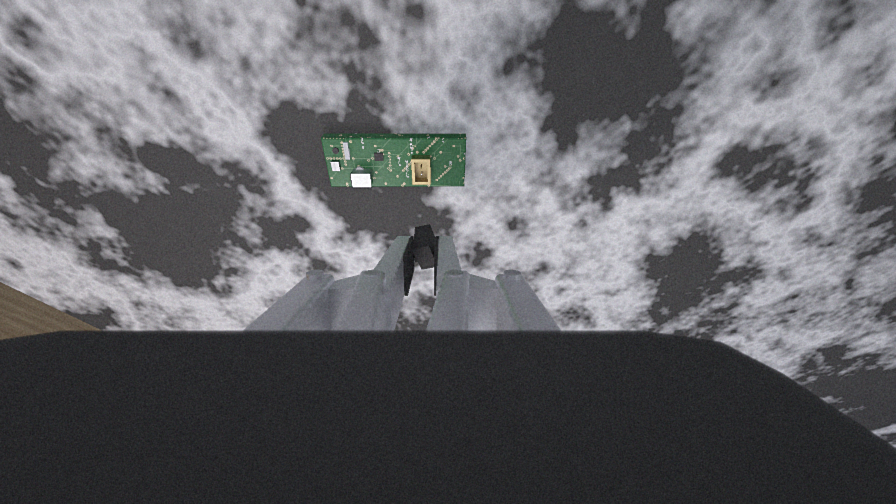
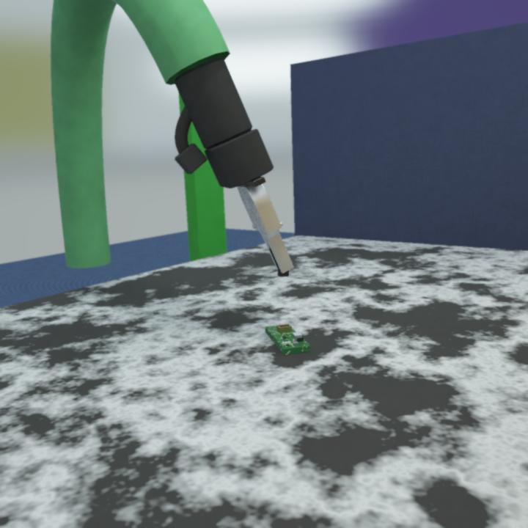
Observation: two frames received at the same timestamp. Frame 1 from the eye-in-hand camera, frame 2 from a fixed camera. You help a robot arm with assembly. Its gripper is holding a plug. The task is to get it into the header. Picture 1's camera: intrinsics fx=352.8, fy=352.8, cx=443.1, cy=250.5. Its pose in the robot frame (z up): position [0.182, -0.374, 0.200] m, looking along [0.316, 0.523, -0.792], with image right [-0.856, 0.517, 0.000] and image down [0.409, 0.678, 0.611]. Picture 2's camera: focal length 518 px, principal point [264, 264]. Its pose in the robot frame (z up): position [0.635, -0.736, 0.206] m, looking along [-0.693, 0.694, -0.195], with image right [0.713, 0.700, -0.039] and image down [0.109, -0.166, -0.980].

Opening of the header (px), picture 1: [421, 172]
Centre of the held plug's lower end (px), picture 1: [426, 234]
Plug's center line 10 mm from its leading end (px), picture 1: [425, 250]
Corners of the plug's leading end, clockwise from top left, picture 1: [414, 226], [429, 223], [437, 241], [423, 244]
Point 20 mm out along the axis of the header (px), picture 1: [419, 189]
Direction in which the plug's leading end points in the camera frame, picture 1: [0.01, -0.72, 0.69]
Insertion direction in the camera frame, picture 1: [0.00, -0.61, 0.79]
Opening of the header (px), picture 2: [284, 325]
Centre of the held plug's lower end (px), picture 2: [282, 276]
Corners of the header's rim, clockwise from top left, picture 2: [278, 325], [288, 324], [290, 326], [280, 327]
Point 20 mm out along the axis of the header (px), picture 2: [283, 309]
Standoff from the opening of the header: 5.8 cm
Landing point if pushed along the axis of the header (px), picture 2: [284, 324]
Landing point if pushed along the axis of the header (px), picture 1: [430, 175]
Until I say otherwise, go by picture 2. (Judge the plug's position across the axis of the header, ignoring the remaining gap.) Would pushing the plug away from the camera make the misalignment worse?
Yes
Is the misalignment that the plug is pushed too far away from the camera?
Yes
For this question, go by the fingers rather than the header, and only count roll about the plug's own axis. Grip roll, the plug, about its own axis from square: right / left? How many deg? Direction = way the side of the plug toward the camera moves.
Right, 16 degrees
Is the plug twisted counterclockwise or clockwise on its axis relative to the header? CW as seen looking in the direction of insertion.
Counterclockwise
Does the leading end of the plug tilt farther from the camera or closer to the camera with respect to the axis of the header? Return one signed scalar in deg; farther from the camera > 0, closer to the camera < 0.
-2
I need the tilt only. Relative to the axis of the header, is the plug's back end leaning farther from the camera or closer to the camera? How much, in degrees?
Farther, 2 degrees
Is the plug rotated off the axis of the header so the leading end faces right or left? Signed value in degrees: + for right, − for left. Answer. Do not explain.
-8
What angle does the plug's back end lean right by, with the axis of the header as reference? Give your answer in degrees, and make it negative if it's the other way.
+8
